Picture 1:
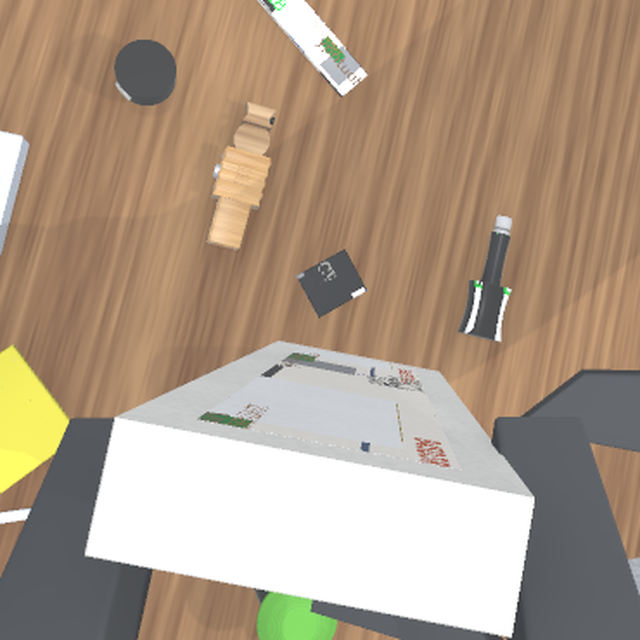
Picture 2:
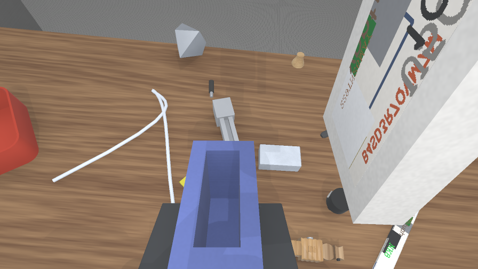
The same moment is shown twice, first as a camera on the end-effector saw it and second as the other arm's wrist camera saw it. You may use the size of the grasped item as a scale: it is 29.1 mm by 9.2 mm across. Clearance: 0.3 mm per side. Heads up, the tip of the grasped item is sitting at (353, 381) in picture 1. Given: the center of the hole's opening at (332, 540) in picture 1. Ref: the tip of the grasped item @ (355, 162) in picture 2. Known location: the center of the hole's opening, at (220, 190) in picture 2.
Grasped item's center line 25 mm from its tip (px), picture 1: (348, 399)
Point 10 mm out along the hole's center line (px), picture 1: (322, 556)
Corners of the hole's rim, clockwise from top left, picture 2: (206, 150), (239, 150), (240, 247), (193, 247)
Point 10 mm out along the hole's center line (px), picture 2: (219, 162)
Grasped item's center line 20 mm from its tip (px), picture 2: (396, 89)
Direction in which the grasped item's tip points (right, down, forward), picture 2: [-0.02, 0.69, 0.73]
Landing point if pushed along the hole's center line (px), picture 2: (342, 193)
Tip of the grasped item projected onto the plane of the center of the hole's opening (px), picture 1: (363, 376)

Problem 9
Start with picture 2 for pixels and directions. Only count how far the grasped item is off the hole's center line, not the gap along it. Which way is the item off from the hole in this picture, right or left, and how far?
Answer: Right, 29.9 mm

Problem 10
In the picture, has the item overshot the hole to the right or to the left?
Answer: It has overshot to the right.

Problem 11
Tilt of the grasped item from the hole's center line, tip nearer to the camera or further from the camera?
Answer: Further

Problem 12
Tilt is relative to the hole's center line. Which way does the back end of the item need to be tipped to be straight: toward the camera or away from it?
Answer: The back end needs to be tipped away from the camera.

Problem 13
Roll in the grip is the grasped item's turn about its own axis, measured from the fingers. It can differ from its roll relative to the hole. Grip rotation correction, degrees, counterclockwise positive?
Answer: +11°

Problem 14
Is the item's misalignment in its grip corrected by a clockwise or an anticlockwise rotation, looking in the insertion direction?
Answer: Anticlockwise

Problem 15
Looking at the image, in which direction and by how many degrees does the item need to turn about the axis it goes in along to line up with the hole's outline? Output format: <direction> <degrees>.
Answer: counterclockwise 2

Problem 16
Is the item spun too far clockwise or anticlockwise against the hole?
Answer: clockwise
